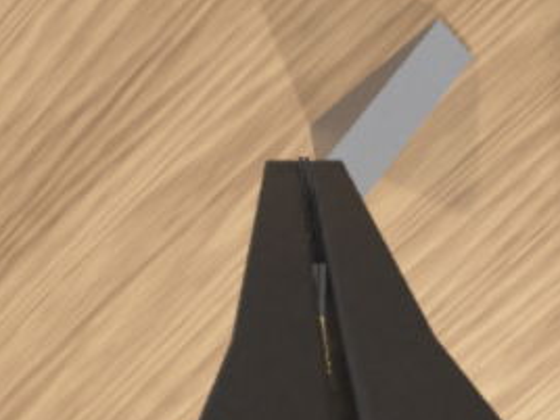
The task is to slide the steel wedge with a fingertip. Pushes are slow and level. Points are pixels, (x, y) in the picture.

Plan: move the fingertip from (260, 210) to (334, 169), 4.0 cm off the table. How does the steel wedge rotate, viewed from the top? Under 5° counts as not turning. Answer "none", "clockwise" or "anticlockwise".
none
